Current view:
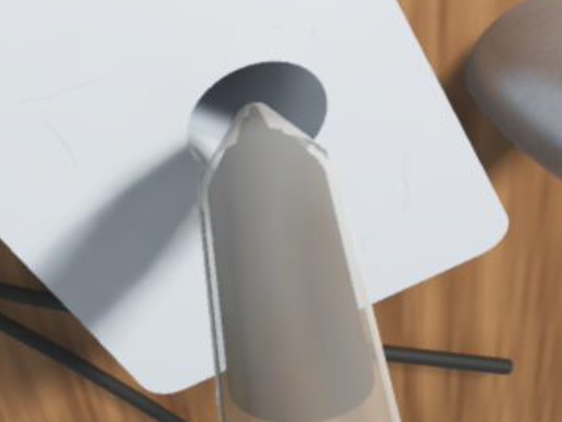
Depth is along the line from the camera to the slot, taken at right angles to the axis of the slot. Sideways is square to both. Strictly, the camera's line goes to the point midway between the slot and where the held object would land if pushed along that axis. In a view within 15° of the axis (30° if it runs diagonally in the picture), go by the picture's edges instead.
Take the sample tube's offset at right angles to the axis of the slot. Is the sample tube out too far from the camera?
No

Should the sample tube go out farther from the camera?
Yes

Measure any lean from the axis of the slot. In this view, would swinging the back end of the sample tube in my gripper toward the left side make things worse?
Yes
